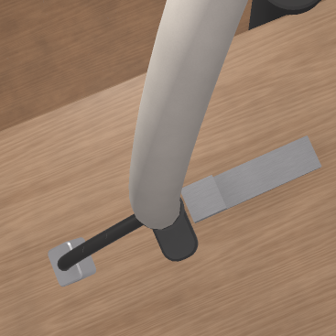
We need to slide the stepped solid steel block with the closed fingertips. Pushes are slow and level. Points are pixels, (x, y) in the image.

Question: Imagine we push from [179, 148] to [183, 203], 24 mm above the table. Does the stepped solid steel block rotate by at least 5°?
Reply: Yes
